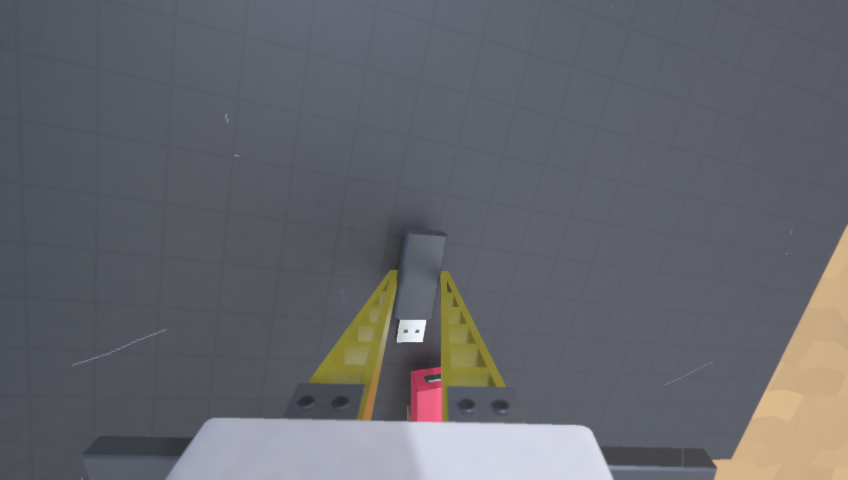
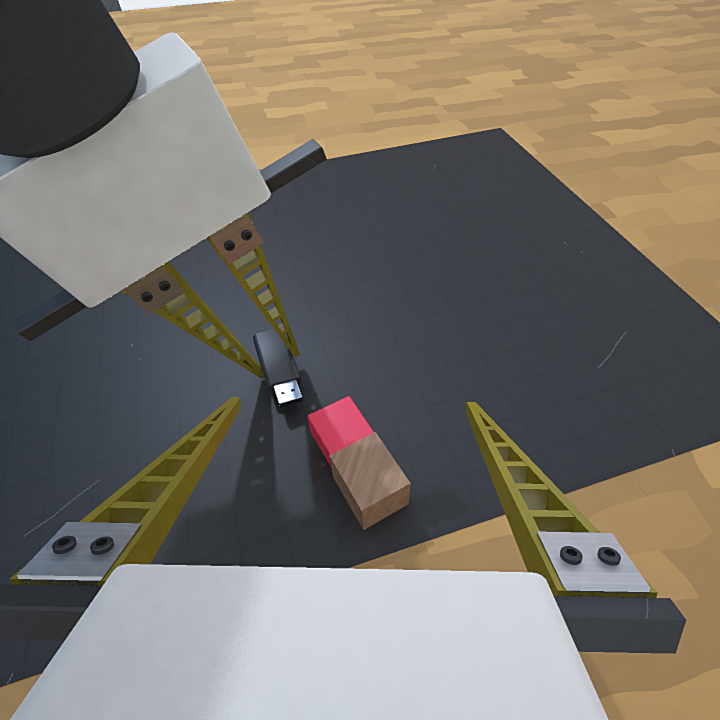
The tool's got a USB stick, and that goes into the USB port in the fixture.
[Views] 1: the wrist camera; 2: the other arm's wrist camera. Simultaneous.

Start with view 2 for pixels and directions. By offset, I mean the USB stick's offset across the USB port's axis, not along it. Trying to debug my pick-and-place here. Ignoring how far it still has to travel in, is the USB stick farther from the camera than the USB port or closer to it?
Farther

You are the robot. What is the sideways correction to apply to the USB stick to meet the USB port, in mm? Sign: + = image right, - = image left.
+14 mm

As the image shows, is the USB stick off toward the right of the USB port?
No

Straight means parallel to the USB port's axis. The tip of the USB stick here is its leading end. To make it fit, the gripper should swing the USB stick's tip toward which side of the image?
Right

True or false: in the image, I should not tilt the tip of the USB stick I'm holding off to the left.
True
